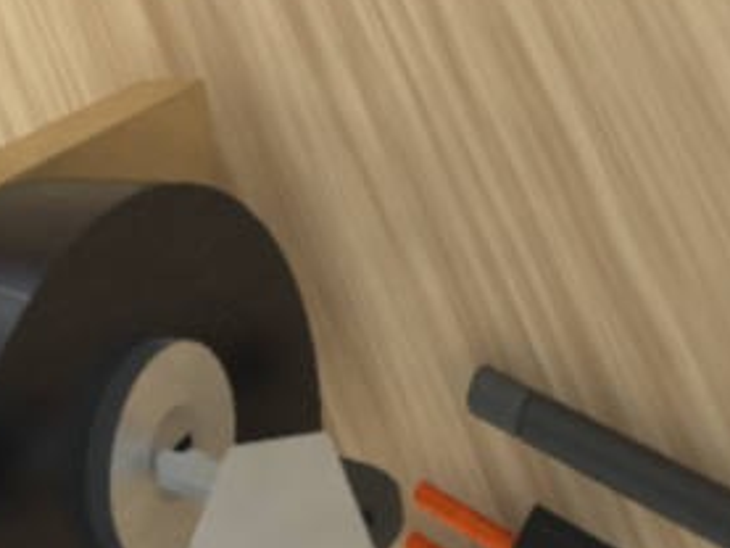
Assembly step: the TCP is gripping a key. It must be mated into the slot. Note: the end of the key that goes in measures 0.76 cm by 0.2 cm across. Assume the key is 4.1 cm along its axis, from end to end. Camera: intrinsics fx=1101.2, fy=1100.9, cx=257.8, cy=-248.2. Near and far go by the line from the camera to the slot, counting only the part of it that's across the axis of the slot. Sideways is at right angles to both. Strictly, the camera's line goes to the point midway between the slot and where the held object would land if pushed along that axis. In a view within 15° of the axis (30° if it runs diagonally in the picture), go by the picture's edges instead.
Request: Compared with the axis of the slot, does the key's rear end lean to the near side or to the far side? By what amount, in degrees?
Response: near side, 1°
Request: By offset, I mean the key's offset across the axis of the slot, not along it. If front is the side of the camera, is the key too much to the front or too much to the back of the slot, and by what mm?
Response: Too much to the front, 4 mm.
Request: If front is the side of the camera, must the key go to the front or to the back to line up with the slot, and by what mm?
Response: To the back, 4 mm.
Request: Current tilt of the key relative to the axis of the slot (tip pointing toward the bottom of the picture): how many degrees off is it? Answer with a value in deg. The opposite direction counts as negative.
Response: -5
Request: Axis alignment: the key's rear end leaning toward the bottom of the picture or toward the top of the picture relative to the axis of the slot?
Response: down
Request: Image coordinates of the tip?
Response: [160, 459]
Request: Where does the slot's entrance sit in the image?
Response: [176, 452]
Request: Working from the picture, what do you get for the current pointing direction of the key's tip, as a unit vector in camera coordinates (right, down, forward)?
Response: [-0.79, 0.12, 0.60]
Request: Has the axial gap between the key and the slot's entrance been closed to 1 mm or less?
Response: yes
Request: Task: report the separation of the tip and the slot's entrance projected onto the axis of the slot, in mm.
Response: 0 mm
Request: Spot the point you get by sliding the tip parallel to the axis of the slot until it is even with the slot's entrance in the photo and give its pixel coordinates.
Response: [159, 458]
